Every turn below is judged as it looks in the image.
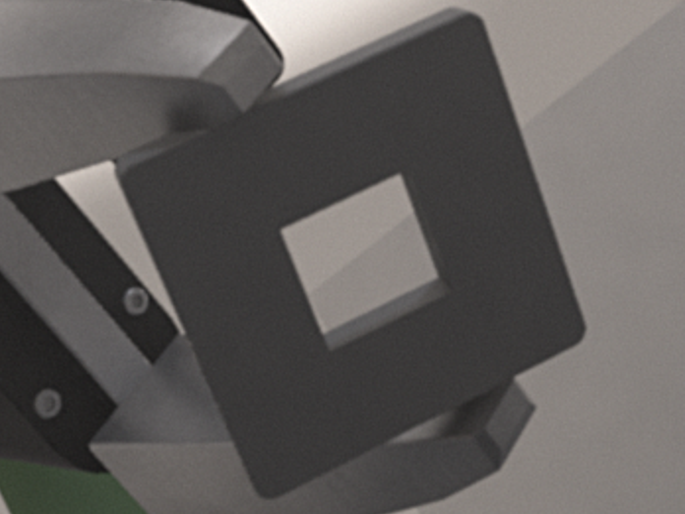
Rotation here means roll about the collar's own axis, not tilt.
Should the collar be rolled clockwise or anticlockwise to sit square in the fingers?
Anticlockwise
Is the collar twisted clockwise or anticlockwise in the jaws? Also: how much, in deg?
15 degrees clockwise
